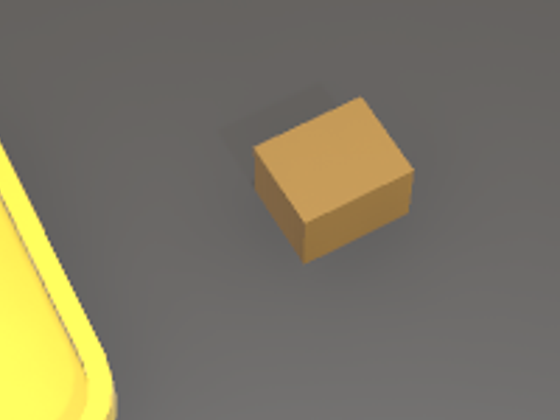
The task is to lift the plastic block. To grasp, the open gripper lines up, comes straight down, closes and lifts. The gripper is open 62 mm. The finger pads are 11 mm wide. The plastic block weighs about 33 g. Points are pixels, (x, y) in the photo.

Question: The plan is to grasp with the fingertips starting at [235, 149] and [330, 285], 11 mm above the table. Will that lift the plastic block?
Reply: Yes.
